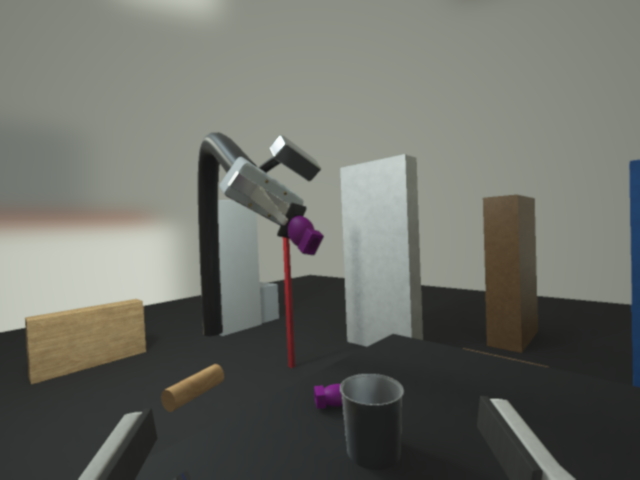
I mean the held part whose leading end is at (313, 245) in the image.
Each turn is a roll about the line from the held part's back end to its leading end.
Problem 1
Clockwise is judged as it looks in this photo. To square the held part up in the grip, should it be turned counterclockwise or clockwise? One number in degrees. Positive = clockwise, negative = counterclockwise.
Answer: 14.2
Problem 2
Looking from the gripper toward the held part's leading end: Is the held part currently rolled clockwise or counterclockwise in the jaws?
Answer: clockwise
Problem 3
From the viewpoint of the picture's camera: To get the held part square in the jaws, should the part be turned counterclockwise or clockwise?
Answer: clockwise
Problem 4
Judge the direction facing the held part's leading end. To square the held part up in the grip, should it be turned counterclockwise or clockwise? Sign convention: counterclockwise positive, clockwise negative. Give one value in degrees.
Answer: -14.2
